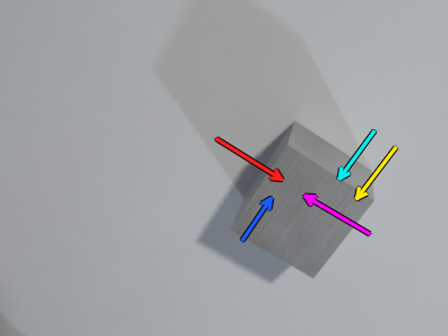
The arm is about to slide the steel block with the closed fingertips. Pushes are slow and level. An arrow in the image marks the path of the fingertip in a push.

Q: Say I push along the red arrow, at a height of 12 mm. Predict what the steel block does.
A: It slides along with almost no turn.
